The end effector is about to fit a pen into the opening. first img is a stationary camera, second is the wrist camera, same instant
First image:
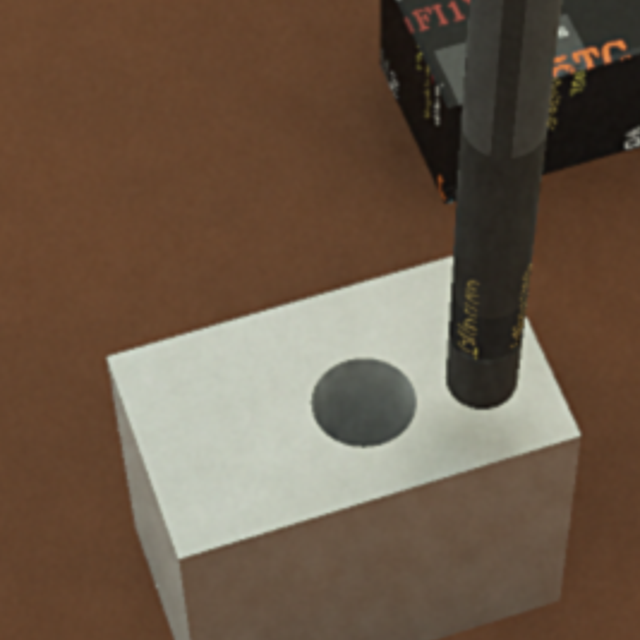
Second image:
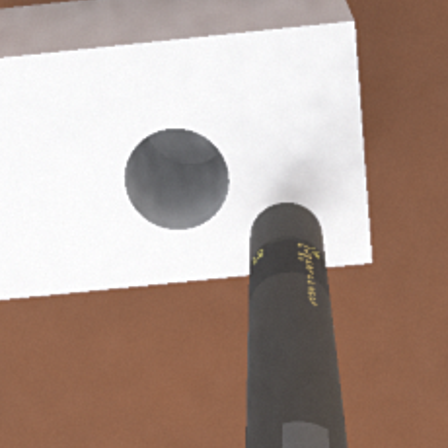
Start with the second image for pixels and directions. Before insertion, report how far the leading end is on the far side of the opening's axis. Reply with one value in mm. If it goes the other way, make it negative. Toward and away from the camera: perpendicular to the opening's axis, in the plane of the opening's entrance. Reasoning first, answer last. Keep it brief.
The second image: leading end at [286, 233], opening at [176, 180]
The first image: leading end at [481, 382], opening at [363, 402]
Let g be the gap along the axis, d the offset away from the second image's camera, and s the offset to the right in the second image
s ≈ 14.1 mm
In the second image it looks 3.6 mm out along the axis: 0.28 g + 0.95 d - 0.15 s = 3.6
In the first image it looks 2.3 mm out along the axis: 0.53 g - 0.84 d + 0.13 s = 2.3
Solving: g = 7.1 mm, d = 3.9 mm
Answer: 3.9

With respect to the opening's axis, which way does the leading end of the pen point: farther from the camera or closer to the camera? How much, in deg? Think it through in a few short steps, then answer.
Leading end at [286, 233]
30 mm back along its center line: [291, 341]
If it were straight, that would be at [292, 327]
The difference has a component of 14.1 px farther from the camera
At about 9.0 px/mm, that's 14.1 / 9.0 = 1.6 mm
Its tail end leans asin(1.6 / 30) = 3° that way, so its leading end points closer to the camera
Answer: closer, 3°
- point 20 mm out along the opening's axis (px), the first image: [362, 312]
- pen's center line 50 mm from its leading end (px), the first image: [502, 147]
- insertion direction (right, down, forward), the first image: [0.01, 0.53, 0.85]
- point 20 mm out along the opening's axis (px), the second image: [166, 229]
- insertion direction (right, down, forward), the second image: [-0.01, -0.42, 0.91]
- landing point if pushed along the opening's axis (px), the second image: [284, 216]
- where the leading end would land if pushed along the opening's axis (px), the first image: [479, 412]

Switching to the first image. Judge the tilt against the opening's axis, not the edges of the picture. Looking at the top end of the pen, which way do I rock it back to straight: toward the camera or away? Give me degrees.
Away from the camera, 3°

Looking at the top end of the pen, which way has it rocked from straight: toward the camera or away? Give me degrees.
Toward the camera, 3°
